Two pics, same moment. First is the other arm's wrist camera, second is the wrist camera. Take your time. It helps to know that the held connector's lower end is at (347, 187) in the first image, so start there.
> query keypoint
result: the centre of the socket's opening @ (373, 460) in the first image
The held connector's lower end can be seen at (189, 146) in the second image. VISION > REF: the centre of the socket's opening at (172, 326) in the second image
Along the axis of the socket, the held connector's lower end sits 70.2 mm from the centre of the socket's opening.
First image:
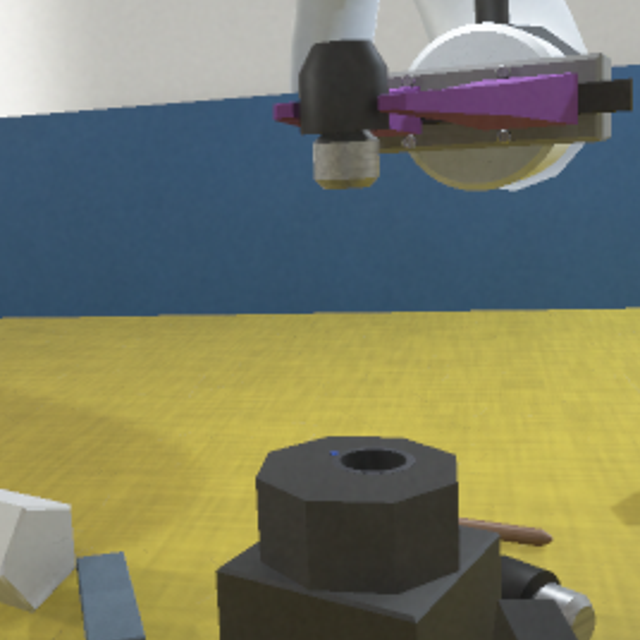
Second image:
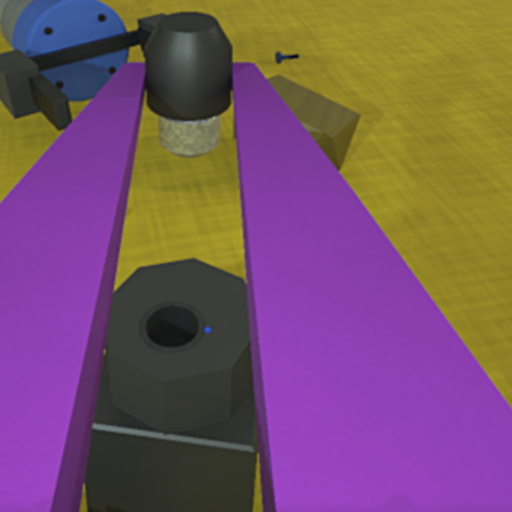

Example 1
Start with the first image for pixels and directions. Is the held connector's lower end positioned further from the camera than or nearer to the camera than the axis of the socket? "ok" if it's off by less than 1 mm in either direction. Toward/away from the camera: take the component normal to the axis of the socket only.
further
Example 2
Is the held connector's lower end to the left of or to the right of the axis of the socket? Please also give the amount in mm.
left, 3.8 mm
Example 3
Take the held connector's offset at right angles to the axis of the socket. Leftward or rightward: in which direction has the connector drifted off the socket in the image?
Leftward
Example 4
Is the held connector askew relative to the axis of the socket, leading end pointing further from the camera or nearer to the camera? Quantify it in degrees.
0 degrees
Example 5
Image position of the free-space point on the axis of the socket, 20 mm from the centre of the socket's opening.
(370, 385)
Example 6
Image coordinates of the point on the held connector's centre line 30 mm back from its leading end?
(342, 67)
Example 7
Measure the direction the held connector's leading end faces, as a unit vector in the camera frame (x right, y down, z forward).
[0.06, 0.99, 0.16]
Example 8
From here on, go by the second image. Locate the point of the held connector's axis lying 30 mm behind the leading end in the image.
(188, 43)
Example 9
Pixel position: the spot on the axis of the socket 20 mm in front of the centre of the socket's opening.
(171, 276)
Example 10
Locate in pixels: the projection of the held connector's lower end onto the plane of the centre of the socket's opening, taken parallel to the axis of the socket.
(190, 340)
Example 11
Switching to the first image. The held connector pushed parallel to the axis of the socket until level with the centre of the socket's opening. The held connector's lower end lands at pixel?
(358, 451)
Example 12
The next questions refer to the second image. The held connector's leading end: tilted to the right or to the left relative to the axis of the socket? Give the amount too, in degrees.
0 degrees
